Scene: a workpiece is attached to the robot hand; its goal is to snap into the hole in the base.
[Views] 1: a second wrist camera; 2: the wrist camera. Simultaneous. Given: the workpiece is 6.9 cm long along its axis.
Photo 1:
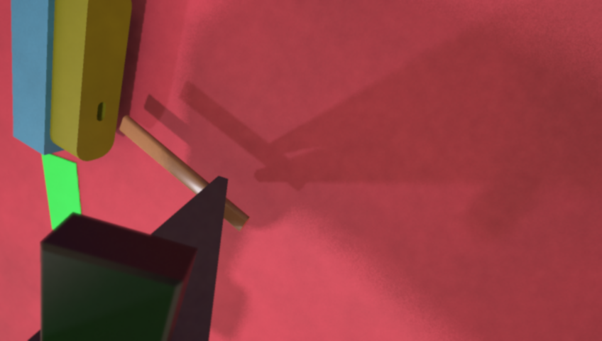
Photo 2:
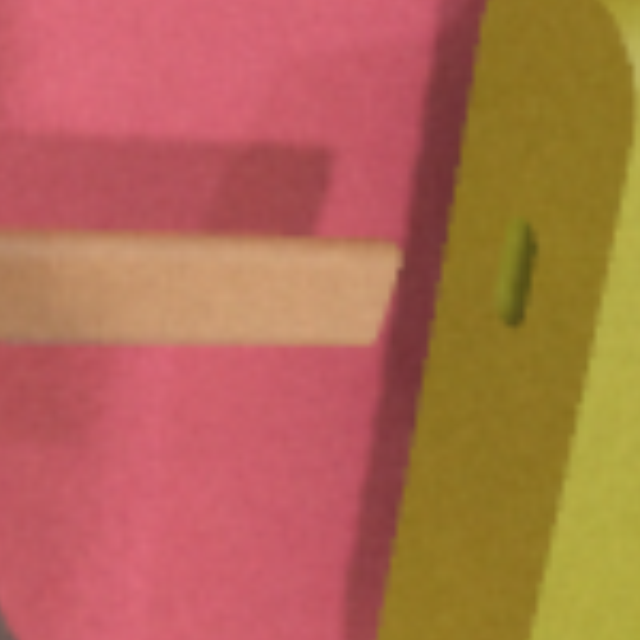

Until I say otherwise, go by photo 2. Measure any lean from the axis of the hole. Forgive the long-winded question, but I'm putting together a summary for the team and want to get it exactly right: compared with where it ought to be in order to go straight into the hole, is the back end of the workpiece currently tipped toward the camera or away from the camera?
Toward
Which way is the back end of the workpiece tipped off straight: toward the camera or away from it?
The back end is tipped toward the camera.
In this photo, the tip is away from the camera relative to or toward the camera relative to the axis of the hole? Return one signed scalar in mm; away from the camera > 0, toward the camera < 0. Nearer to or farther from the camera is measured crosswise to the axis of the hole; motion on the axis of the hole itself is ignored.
0.9
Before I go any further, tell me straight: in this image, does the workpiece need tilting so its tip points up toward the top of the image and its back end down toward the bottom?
Yes
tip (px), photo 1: (124, 123)
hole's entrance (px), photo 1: (101, 111)
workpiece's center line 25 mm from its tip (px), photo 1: (166, 158)
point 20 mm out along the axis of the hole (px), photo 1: (136, 131)
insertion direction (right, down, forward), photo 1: [-0.87, -0.46, 0.18]
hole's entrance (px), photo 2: (515, 272)
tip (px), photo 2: (375, 292)
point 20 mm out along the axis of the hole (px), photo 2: (291, 315)
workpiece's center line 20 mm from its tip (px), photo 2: (149, 288)
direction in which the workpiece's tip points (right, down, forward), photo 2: [0.89, 0.02, 0.46]
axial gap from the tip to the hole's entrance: 12.1 mm
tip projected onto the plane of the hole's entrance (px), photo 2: (508, 267)
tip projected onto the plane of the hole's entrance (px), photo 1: (103, 111)
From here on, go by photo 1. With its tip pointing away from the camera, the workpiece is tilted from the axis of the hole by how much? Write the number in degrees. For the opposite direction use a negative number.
-6
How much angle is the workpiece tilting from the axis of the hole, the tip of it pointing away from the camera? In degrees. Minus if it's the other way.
-6
